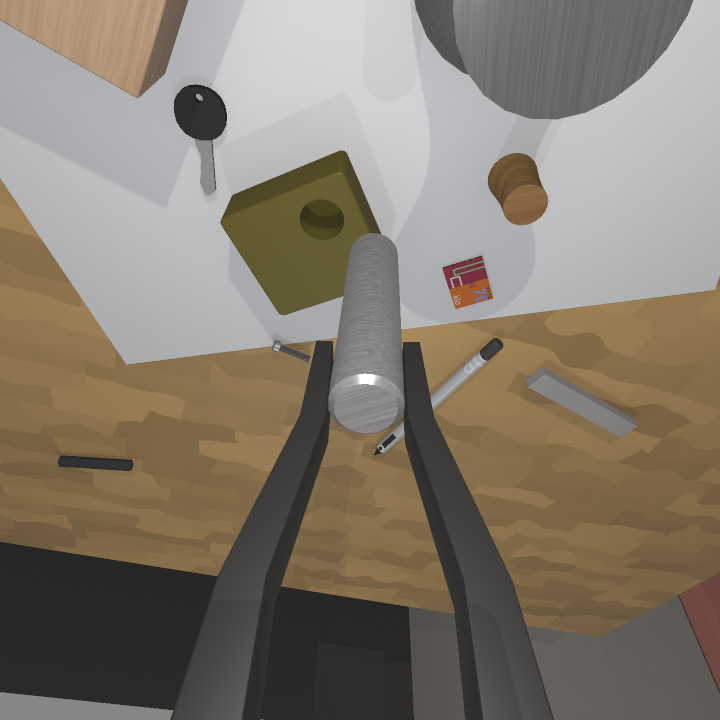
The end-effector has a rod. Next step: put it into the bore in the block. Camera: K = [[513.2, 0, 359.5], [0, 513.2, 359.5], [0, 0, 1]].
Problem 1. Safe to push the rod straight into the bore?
No. Tilt the rod's tail end 2° right and 9° to the far side, pivoting on its tip. Move the rod 26.2 mm left. Then push it straight in.
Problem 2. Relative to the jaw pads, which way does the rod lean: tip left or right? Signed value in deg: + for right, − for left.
1
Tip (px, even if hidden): (373, 254)
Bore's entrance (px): (321, 220)
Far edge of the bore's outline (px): (321, 239)
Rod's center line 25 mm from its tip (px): (372, 277)
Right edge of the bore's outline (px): (344, 222)
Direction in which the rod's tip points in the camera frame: [0.04, -0.56, 0.83]
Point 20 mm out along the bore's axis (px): (318, 240)
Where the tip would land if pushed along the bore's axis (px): (373, 224)
